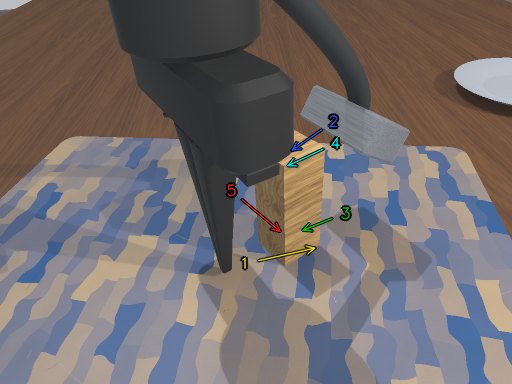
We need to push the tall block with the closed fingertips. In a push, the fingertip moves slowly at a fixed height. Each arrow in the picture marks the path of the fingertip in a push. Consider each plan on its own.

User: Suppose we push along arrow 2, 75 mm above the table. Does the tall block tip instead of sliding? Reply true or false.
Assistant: true

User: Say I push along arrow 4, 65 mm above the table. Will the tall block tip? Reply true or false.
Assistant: true
